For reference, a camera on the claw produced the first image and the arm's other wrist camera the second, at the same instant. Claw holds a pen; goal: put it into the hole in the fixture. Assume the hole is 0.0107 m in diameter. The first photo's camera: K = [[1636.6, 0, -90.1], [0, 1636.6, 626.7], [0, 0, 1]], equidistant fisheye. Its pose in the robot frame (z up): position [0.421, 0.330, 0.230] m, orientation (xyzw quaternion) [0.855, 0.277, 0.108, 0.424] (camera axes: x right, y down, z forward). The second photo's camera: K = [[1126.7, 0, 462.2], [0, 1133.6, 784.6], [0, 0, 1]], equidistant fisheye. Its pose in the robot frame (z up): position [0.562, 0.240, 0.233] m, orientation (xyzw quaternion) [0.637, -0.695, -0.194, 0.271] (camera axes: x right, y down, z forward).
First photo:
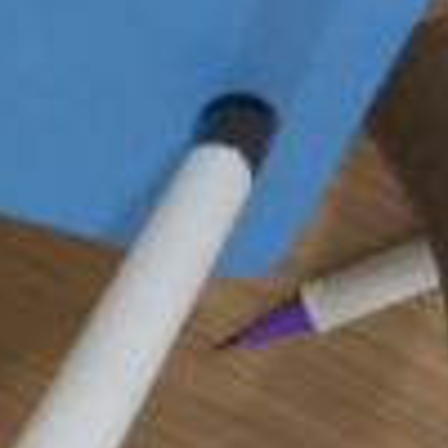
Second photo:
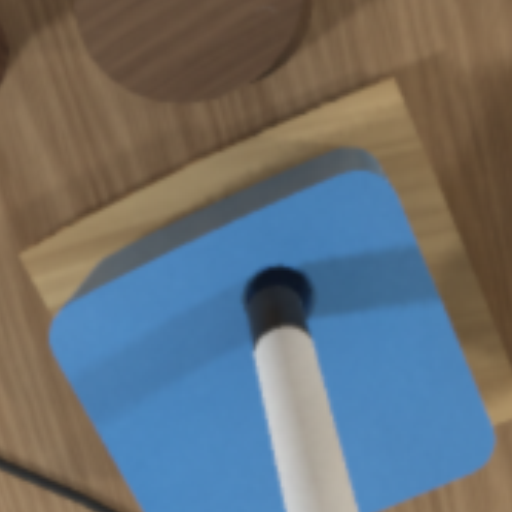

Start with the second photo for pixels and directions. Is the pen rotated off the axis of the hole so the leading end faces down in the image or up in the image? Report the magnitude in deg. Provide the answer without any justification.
up, 20°
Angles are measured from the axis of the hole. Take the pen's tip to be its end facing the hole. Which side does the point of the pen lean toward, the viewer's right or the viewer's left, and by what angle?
The viewer's left, 7°
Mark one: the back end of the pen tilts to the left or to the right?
right
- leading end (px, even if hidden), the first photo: (240, 133)
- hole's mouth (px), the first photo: (237, 129)
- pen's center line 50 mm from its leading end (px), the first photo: (131, 330)
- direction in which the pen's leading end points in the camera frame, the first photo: [0.39, -0.66, 0.65]
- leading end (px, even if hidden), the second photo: (273, 306)
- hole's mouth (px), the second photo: (279, 298)
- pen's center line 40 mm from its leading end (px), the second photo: (310, 464)
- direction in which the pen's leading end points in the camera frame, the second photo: [-0.24, -0.83, 0.51]
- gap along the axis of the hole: 3 mm
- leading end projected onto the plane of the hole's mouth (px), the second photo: (274, 302)
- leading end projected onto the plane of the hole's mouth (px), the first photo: (238, 122)
